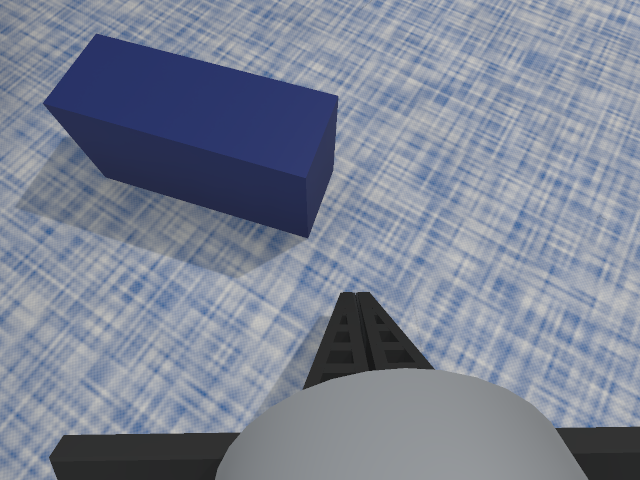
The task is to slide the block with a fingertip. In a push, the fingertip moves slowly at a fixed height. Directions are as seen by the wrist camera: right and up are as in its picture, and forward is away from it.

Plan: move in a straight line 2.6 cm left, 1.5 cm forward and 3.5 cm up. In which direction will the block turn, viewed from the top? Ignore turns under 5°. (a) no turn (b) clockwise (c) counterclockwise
c

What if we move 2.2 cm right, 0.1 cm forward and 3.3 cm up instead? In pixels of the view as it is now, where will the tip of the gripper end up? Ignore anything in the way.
(415, 206)

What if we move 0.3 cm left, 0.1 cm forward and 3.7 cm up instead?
(346, 194)

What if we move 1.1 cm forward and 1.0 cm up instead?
(352, 269)
